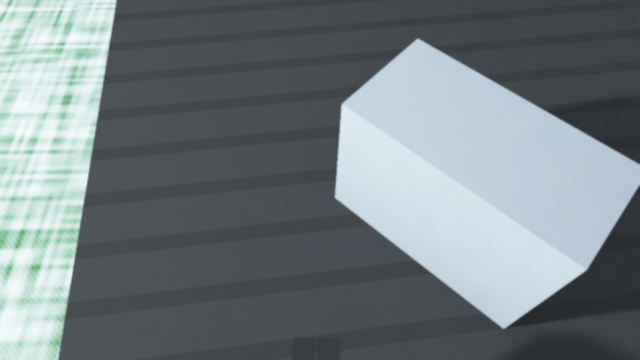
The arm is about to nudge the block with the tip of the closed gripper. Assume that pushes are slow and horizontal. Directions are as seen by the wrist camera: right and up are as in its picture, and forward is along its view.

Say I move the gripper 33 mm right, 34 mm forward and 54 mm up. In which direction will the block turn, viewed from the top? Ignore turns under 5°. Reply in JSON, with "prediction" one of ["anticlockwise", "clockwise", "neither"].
{"prediction": "clockwise"}

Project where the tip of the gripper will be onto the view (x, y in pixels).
(416, 152)

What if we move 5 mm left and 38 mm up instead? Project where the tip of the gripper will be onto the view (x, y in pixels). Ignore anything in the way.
(298, 205)

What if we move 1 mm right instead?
(321, 355)
